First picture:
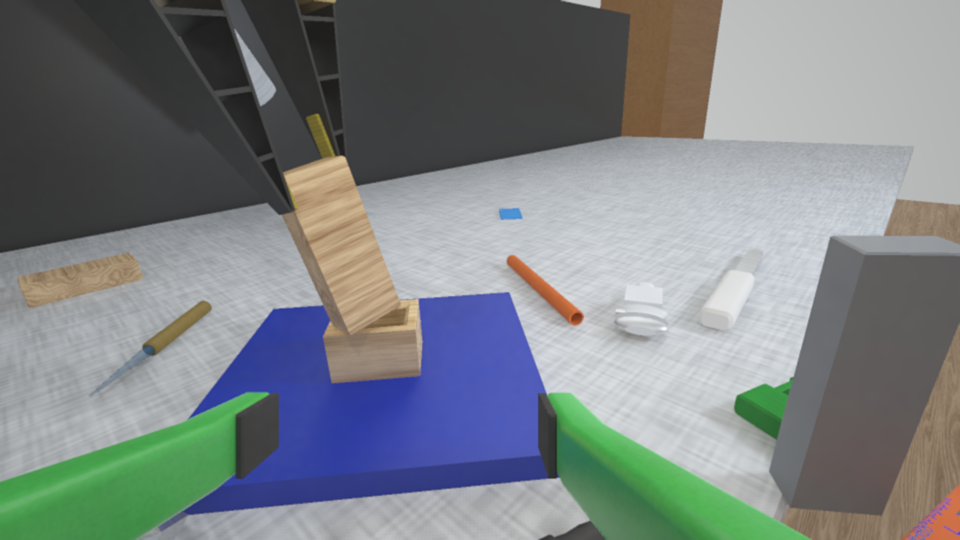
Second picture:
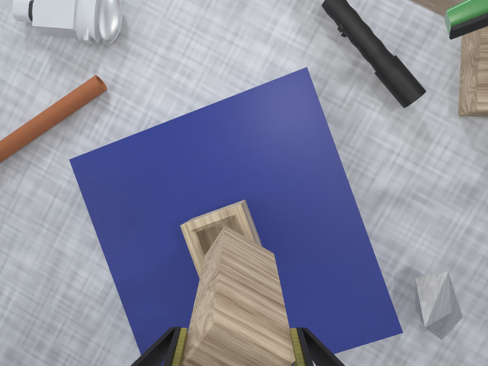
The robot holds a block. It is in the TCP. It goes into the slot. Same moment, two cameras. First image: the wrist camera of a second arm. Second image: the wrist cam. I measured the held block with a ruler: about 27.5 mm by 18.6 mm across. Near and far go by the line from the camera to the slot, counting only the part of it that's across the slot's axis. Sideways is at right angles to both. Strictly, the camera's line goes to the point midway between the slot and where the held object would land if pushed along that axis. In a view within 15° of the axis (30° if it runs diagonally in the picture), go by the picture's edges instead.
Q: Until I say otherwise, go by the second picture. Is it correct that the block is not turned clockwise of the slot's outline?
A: Yes

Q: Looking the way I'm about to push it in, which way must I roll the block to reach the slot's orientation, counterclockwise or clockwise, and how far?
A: Clockwise, 37°.

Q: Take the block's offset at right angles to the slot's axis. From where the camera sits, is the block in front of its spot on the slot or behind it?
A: in front

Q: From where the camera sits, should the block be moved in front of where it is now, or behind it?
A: behind

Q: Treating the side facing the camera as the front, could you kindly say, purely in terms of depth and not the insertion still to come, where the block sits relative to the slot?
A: In front of it

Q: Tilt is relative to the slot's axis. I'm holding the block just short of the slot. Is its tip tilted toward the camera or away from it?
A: Toward the camera.

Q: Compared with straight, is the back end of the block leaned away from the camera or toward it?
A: Away from the camera

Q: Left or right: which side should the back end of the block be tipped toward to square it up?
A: Left

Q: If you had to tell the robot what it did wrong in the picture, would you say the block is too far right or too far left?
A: I'd say it's too far right.

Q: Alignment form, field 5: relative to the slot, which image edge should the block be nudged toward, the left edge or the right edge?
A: Left edge

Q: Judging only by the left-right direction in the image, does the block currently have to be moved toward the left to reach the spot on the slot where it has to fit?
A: Yes

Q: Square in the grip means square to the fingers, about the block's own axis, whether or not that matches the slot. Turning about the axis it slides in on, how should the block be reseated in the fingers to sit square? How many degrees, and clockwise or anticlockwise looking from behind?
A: 31 degrees anticlockwise
